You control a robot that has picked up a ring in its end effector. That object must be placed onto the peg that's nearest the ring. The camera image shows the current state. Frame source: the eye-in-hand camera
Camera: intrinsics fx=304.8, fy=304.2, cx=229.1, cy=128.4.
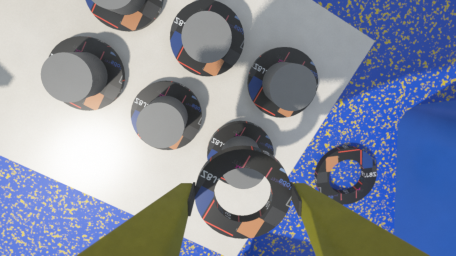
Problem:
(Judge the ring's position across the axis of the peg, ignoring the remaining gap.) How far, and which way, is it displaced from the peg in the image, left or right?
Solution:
3 mm left

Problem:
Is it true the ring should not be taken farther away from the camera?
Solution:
No

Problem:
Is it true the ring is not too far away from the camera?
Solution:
Yes

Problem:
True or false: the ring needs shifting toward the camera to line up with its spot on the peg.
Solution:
False
